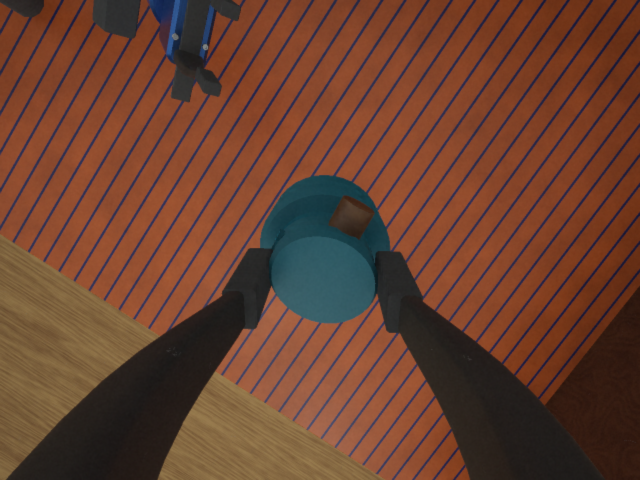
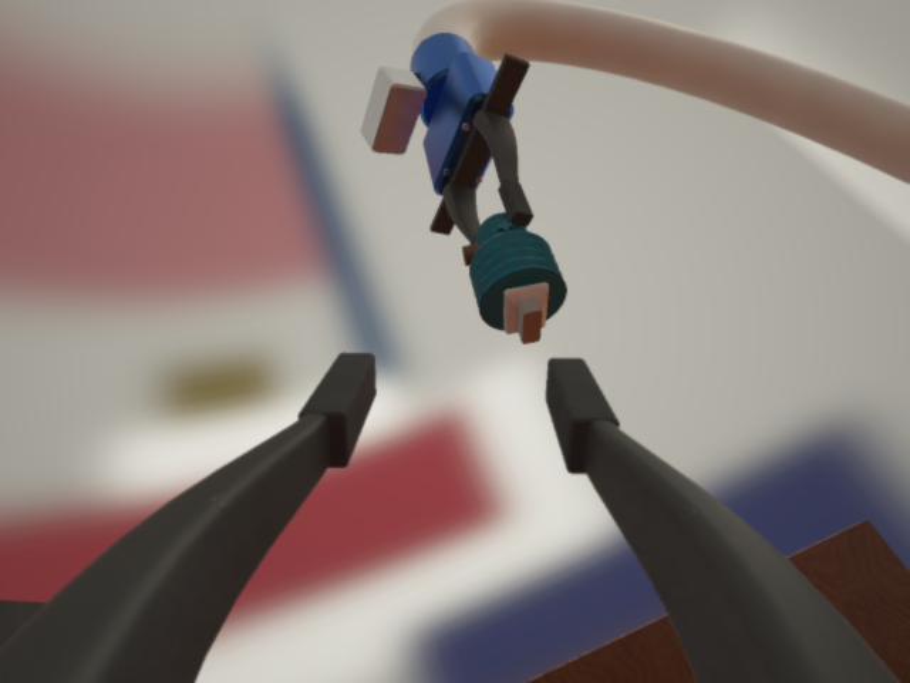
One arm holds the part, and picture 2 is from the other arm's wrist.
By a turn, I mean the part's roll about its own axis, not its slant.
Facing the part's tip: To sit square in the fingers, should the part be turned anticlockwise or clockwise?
clockwise
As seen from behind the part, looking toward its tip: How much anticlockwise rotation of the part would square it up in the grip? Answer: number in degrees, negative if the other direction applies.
+27
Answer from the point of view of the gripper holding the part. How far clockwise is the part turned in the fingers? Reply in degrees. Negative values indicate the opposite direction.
+27
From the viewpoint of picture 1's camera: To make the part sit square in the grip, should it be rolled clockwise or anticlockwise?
anticlockwise
